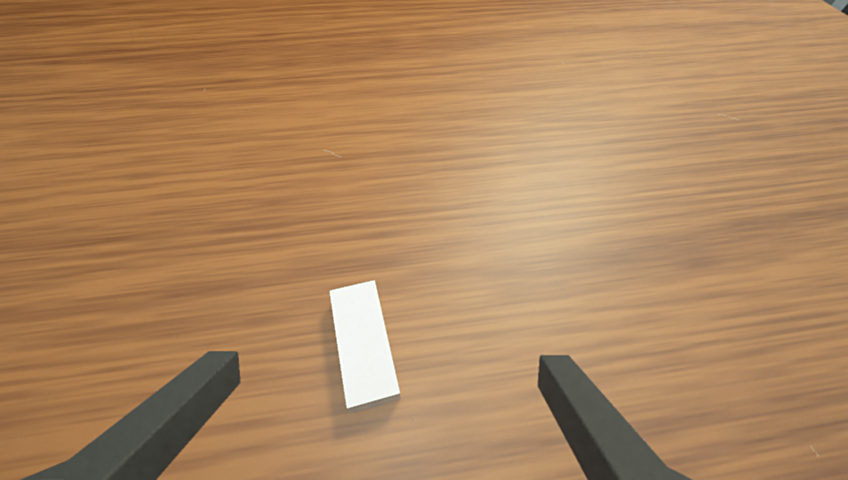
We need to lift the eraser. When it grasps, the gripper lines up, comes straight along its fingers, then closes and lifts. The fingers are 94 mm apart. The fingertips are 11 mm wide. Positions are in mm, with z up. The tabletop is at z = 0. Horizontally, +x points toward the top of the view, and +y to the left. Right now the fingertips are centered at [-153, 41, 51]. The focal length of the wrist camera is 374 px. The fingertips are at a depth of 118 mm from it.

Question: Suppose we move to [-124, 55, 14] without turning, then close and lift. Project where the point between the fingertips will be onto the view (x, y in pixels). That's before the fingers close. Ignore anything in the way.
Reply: [366, 326]

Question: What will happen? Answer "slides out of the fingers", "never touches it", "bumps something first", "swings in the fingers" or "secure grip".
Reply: secure grip

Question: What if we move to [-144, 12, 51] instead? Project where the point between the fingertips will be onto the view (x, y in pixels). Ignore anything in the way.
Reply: [480, 344]

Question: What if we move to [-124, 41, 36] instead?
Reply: [395, 305]
